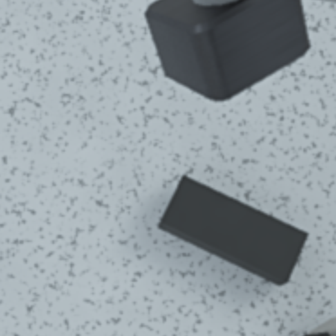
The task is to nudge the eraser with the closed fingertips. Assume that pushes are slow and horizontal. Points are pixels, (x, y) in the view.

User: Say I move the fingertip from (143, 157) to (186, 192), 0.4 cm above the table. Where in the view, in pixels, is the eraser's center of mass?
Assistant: (231, 230)

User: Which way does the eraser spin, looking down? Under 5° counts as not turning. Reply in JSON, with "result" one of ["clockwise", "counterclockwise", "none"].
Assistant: {"result": "none"}
